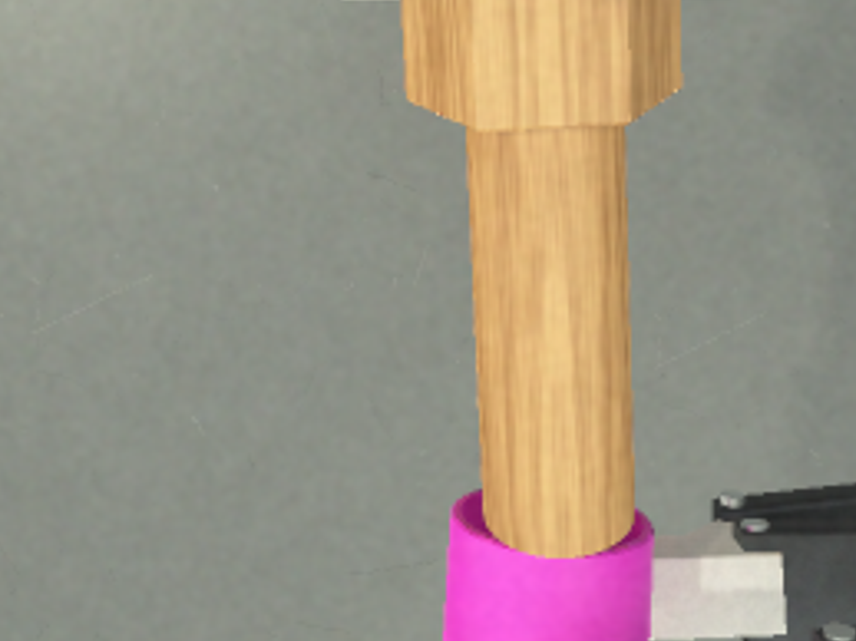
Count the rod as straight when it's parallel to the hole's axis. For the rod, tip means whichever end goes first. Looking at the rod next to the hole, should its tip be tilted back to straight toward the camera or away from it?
Its tip should be tilted back toward the camera.
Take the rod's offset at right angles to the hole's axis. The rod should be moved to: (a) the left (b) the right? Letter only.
a
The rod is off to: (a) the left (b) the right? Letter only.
b
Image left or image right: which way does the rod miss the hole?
Image right
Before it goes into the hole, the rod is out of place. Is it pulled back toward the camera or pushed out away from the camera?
Pulled back
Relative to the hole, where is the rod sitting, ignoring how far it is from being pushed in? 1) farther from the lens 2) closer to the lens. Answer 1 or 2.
2
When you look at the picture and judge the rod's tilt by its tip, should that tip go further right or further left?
The tip should go further left.
